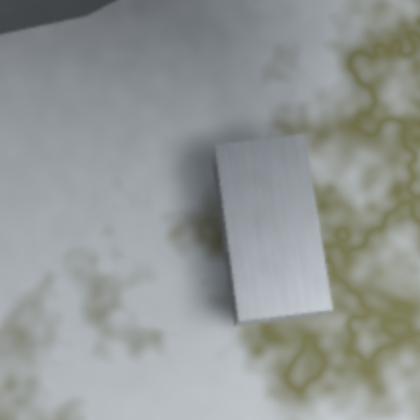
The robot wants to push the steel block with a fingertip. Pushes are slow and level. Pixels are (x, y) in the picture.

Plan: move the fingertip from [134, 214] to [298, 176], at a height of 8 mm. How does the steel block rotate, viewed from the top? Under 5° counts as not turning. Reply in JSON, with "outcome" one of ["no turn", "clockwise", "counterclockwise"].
{"outcome": "clockwise"}

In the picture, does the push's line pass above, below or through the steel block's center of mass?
Above it
